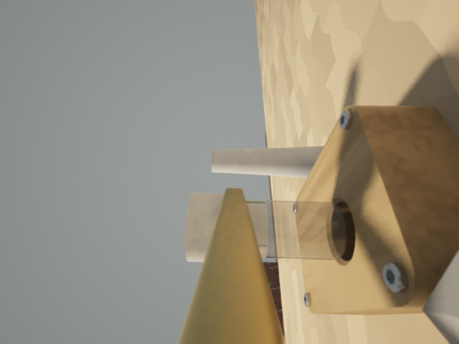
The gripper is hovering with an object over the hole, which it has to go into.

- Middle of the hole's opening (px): x=338, y=230
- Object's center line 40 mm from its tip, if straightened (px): x=217, y=228
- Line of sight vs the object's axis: 68°
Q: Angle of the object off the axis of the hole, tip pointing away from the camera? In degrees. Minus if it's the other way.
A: 0
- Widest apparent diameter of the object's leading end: 52 px
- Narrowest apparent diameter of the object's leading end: 21 px
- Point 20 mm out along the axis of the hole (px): x=279, y=229
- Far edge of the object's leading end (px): x=325, y=230
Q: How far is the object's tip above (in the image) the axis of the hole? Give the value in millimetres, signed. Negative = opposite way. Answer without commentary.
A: 0
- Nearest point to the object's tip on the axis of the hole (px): x=335, y=230
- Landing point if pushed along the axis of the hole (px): x=338, y=230
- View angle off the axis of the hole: 67°
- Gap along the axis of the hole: 1 mm
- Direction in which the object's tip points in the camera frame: [1.00, 0.03, -0.02]
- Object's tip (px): x=335, y=230
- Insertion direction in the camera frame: [1.00, 0.02, -0.02]
